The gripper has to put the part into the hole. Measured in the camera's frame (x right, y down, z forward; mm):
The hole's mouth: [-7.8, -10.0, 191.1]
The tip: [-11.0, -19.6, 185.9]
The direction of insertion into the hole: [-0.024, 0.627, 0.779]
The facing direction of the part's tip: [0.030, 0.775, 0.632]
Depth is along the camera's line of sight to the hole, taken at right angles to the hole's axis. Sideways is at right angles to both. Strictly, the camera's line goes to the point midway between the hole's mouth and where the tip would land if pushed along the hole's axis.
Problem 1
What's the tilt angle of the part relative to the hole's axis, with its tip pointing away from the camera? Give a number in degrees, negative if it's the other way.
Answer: -12

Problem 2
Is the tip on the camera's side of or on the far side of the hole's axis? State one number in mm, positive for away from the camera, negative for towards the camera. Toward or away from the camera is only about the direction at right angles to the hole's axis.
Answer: 4.4

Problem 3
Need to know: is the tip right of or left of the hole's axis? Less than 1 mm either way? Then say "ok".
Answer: Left

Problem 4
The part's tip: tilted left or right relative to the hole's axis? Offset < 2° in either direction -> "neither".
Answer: Right
